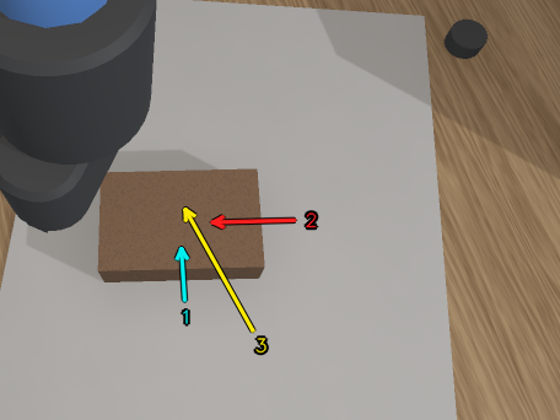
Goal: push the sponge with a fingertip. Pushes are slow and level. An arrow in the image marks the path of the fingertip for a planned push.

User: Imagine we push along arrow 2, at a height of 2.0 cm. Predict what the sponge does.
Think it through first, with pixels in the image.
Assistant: The push goes from [294, 220] to [213, 222].
In the image, it goes mostly left.
The center of mass is at [180, 225].
The push's line passes through the center of mass.
Pushing left, through the center of mass, slides it with almost no turn.
Answer: It slides along with almost no turn.
